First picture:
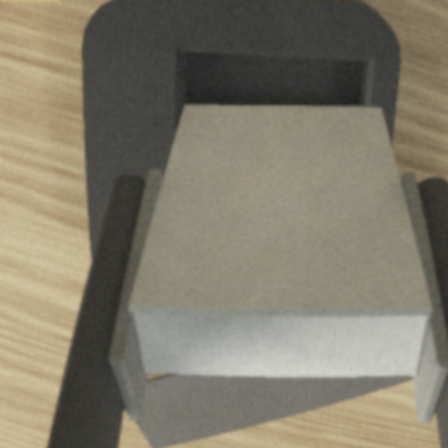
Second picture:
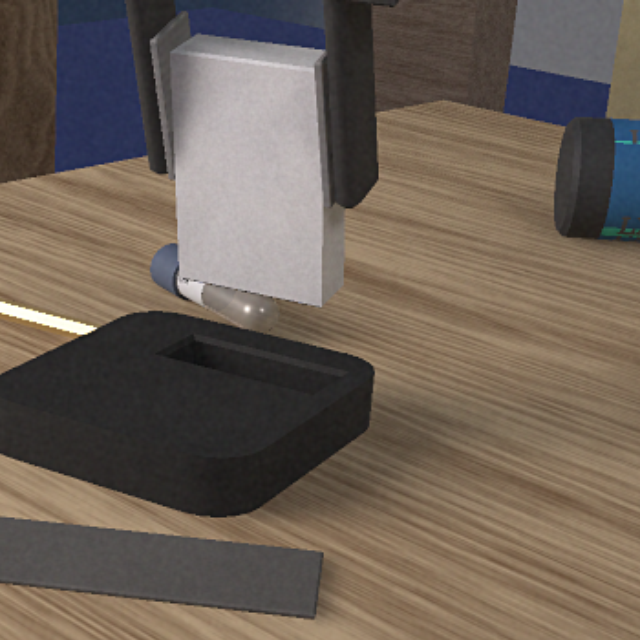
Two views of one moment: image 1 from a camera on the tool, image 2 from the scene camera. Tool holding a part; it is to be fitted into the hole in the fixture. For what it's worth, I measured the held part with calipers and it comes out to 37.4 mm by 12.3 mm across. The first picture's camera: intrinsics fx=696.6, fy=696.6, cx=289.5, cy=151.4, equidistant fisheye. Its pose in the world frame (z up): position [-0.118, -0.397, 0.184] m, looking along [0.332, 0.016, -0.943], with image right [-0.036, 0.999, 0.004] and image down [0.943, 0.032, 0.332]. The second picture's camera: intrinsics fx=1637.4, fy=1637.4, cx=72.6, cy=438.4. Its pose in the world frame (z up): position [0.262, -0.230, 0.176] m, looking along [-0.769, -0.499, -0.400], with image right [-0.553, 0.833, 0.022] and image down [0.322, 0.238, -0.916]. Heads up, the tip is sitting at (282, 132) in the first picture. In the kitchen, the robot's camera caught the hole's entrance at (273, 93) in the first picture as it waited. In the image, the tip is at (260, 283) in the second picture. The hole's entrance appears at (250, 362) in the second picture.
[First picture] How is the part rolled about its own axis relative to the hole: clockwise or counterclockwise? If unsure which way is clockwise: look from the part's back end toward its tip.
counterclockwise
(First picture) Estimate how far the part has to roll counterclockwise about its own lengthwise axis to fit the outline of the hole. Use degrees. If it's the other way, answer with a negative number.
-3
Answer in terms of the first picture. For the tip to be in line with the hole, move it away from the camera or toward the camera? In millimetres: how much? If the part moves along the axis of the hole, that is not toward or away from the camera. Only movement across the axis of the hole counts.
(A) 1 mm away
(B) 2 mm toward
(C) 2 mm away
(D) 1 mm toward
B
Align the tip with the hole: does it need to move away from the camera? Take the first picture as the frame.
no
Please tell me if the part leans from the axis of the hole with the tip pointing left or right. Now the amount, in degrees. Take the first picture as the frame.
0 degrees
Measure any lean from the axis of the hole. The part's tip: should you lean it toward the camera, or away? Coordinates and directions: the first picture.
away
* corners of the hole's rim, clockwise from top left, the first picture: (181, 52), (369, 62), (362, 133), (180, 123)
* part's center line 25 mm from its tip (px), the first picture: (281, 205)
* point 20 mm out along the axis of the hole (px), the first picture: (271, 118)
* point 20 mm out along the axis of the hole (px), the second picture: (256, 285)
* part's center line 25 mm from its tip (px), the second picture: (259, 186)
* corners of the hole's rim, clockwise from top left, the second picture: (161, 353), (195, 335), (342, 372), (310, 392)
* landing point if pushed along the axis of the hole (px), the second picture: (254, 367)
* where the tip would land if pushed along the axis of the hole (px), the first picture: (283, 103)
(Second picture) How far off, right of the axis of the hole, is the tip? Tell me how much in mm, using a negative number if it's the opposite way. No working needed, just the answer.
+1
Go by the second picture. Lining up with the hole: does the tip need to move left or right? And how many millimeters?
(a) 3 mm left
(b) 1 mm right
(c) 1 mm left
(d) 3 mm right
c
